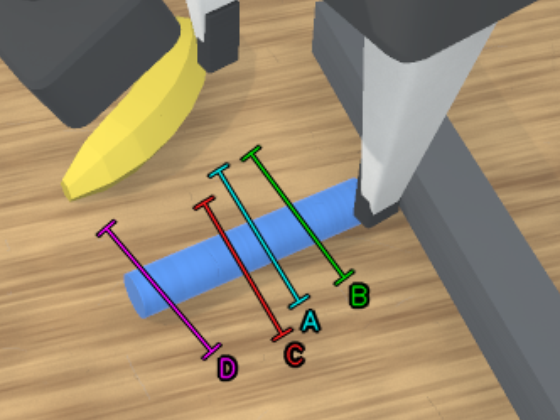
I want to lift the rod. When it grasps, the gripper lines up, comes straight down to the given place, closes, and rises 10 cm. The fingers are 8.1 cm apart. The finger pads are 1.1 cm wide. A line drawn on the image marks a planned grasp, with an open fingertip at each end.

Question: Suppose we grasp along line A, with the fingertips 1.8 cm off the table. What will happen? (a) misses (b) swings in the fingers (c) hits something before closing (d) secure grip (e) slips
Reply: e
